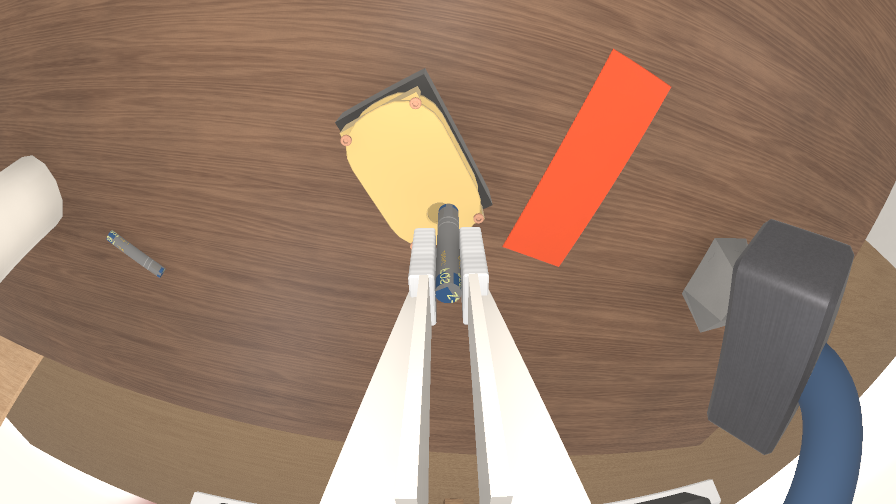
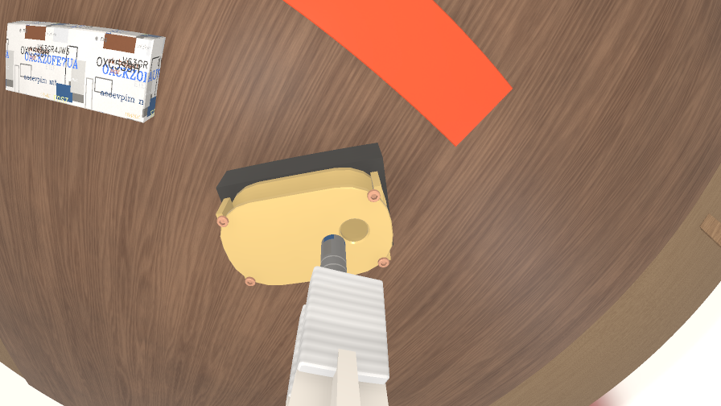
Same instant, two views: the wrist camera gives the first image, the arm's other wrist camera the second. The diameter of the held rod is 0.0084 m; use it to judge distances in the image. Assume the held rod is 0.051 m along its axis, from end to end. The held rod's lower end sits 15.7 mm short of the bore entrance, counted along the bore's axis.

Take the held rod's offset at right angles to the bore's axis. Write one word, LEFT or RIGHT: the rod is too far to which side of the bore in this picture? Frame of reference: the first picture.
RIGHT
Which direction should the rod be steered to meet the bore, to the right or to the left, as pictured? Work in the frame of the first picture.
It should be steered to the left.
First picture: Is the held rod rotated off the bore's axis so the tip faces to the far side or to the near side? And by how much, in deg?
0 deg
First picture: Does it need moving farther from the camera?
Yes.
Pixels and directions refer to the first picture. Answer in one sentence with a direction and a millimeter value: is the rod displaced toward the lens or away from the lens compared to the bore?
It is displaced 9.7 mm toward the lens.
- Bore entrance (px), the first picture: [439, 214]
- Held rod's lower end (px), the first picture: [448, 212]
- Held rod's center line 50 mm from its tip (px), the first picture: [448, 291]
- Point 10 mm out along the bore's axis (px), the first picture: [439, 225]
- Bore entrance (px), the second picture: [354, 231]
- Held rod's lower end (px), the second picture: [333, 243]
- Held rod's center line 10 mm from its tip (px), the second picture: [333, 263]
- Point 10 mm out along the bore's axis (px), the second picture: [356, 247]
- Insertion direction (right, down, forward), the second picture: [-0.07, -0.51, 0.86]
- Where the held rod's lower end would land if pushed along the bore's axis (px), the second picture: [333, 218]
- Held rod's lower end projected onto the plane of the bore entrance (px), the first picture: [447, 195]
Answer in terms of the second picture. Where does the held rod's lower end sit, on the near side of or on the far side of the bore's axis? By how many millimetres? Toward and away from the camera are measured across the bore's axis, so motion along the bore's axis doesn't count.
Near side, 6.6 mm
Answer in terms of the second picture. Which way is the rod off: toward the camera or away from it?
Toward the camera, 6.6 mm.
